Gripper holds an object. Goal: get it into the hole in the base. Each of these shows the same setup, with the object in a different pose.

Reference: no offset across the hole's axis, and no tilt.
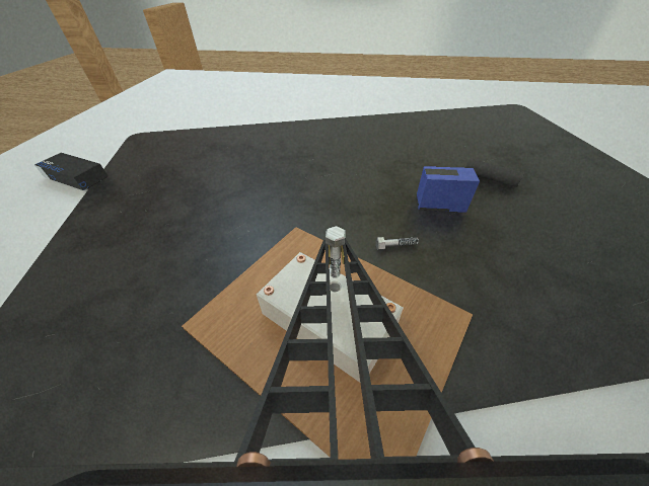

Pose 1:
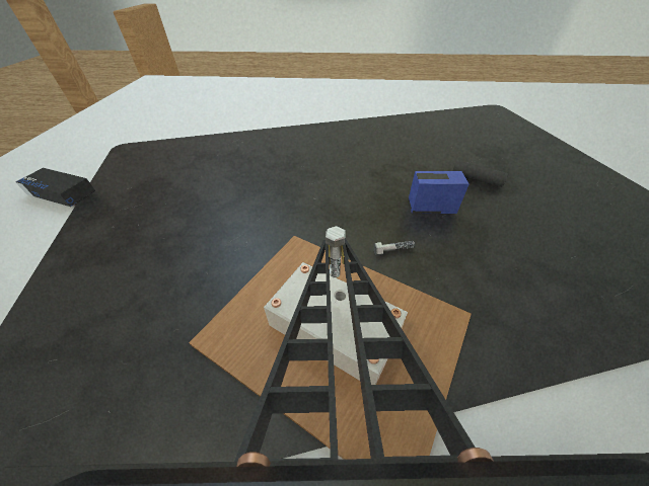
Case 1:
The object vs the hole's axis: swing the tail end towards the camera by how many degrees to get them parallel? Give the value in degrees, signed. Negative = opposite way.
0.2

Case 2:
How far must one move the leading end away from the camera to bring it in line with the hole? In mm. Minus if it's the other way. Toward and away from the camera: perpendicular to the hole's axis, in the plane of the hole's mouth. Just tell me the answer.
-0.9

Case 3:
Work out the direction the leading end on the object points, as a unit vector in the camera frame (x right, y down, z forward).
[0.02, 0.70, 0.71]

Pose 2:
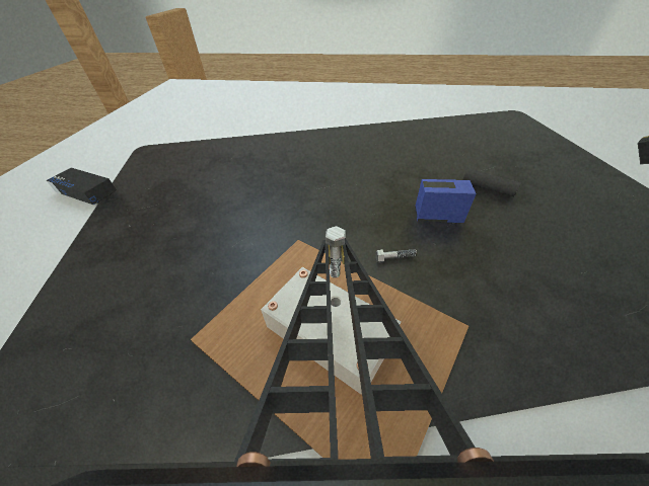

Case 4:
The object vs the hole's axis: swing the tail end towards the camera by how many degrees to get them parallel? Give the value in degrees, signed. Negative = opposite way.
0.0

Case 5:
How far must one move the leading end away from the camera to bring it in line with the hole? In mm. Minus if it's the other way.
-1.7

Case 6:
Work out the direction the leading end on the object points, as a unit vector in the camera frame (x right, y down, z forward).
[0.02, 0.70, 0.71]

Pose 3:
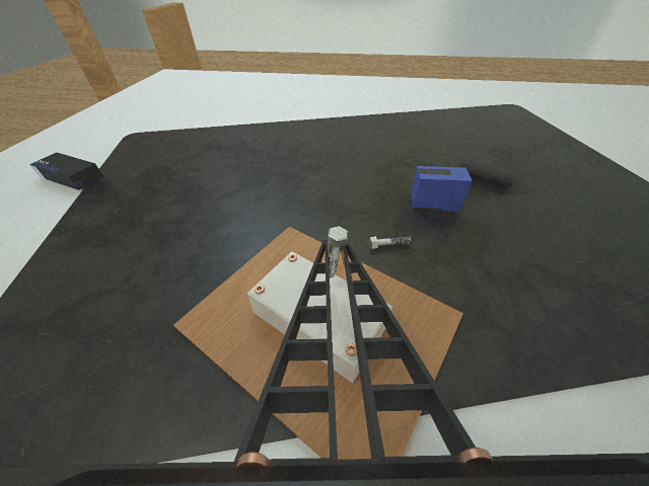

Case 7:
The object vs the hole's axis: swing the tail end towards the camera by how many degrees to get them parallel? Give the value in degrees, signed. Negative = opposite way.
0.3

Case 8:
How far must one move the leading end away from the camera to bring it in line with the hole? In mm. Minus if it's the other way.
1.0

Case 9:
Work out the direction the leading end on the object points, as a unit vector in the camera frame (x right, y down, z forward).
[-0.11, 0.70, 0.70]

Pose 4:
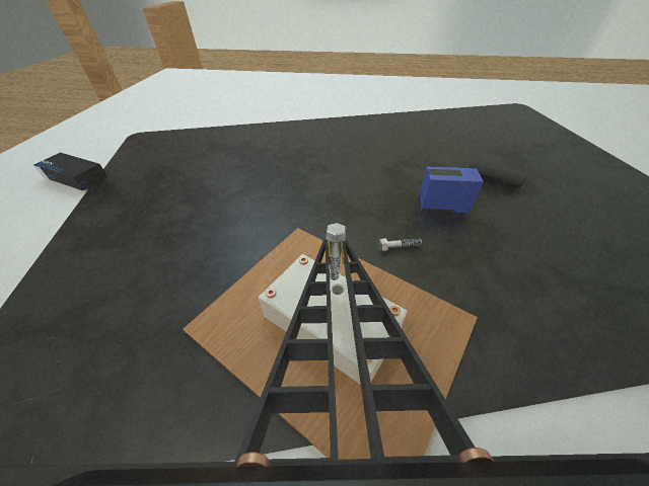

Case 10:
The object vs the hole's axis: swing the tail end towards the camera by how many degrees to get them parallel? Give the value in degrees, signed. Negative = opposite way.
9.5

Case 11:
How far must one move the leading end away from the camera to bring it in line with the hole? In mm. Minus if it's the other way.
0.5

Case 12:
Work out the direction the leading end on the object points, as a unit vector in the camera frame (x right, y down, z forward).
[-0.02, 0.81, 0.59]

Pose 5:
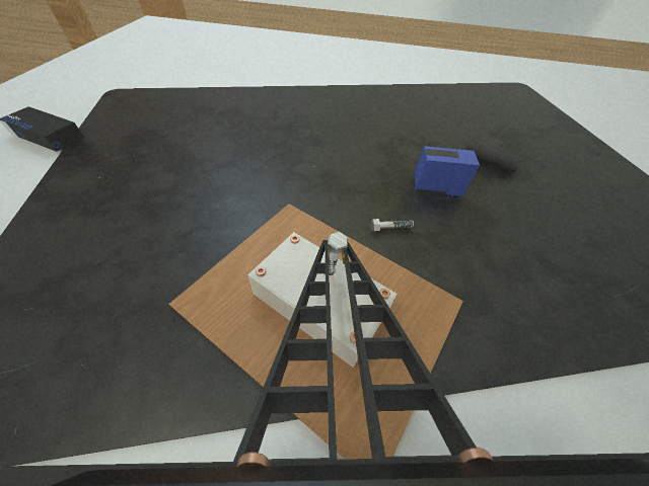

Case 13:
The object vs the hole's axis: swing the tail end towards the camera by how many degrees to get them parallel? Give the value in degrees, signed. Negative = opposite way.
-7.3

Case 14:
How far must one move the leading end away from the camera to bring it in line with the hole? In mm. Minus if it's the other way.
0.1

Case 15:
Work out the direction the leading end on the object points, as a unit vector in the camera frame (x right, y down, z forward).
[-0.13, 0.51, 0.85]

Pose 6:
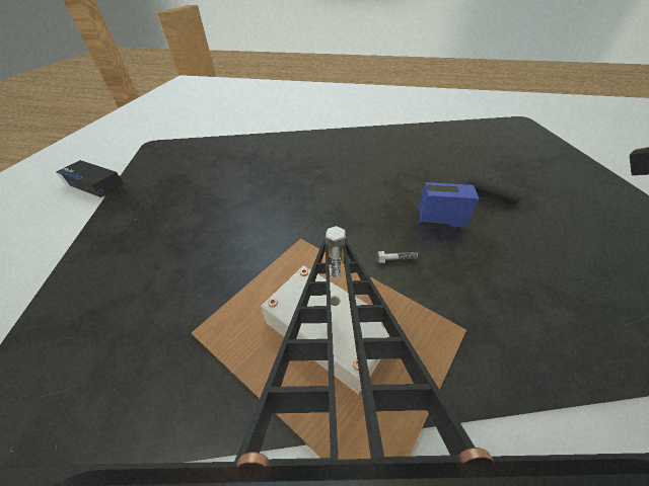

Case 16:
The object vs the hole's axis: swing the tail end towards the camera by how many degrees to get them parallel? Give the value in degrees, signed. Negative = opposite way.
0.0

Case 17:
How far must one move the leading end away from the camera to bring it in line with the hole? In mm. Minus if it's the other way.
-0.2

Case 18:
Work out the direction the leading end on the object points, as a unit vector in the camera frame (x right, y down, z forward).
[0.02, 0.70, 0.71]

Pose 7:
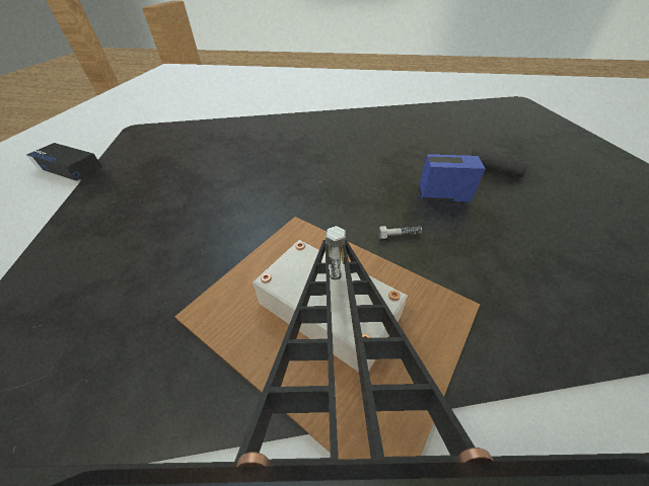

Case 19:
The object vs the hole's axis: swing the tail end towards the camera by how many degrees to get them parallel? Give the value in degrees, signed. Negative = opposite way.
0.0

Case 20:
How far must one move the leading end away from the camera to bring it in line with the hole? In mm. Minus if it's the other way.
0.1

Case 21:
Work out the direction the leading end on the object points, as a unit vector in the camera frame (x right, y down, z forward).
[0.01, 0.70, 0.71]
